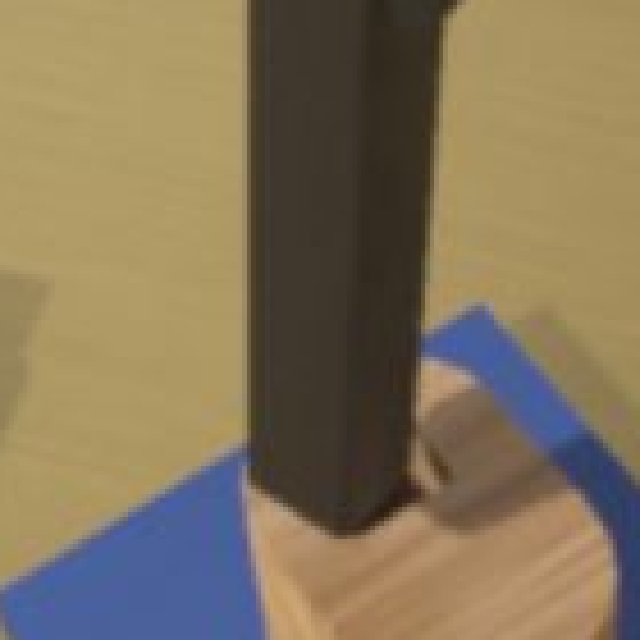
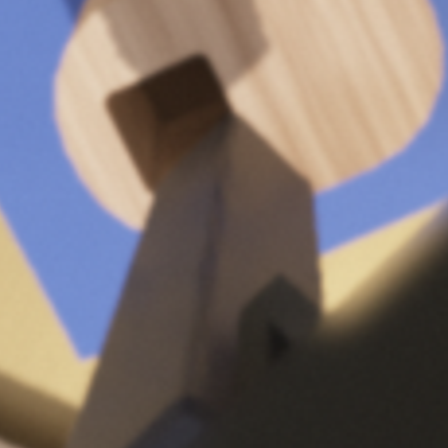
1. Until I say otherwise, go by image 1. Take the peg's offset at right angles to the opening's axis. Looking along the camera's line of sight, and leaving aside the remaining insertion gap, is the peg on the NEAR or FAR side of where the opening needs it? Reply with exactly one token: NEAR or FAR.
NEAR
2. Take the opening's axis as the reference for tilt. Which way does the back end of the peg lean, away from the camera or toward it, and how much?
Away from the camera, 2 degrees.
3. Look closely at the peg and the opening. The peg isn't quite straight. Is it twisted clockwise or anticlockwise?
anticlockwise
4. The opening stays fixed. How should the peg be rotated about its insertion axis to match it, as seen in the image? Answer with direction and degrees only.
clockwise 20 degrees
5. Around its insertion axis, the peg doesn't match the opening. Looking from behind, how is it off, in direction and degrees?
Counter-clockwise by 20°
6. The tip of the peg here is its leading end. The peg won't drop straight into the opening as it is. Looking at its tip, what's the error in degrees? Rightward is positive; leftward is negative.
-5°
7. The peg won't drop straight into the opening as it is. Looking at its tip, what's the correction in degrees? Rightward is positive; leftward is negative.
+5°
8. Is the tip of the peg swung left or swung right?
It's swung left.
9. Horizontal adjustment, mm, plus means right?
3.5 mm
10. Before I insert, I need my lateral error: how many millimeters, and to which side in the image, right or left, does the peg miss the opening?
3.5 mm, left
